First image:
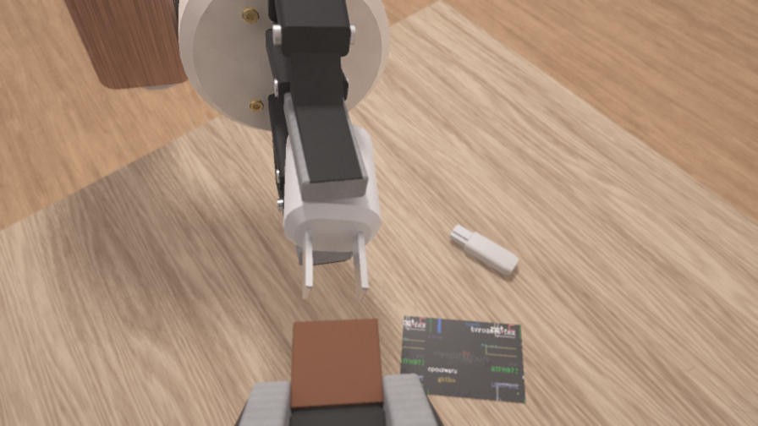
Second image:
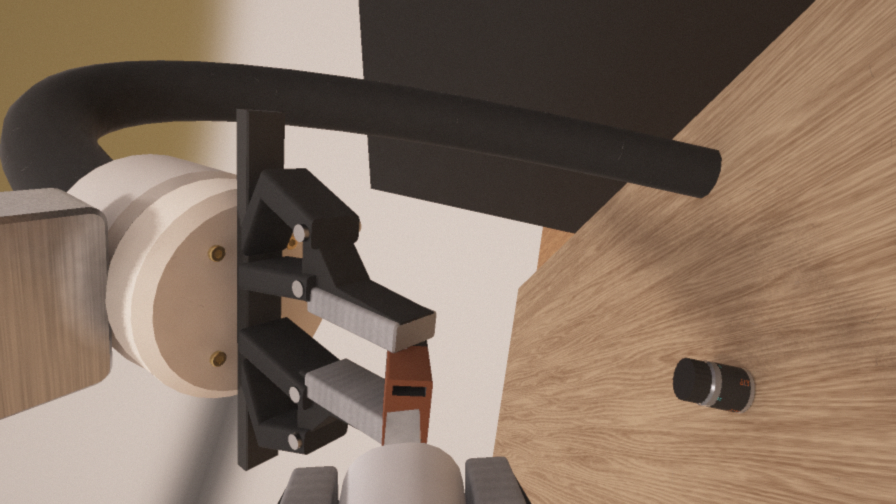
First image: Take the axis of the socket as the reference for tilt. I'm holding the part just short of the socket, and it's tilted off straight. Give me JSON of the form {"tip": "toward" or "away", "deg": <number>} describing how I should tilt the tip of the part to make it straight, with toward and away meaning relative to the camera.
{"tip": "toward", "deg": 2}
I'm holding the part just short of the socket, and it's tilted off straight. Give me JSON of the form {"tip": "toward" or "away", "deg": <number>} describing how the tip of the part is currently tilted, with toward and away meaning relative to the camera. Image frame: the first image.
{"tip": "away", "deg": 2}
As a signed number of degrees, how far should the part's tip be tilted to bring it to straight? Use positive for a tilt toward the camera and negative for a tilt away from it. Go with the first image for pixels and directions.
+2°
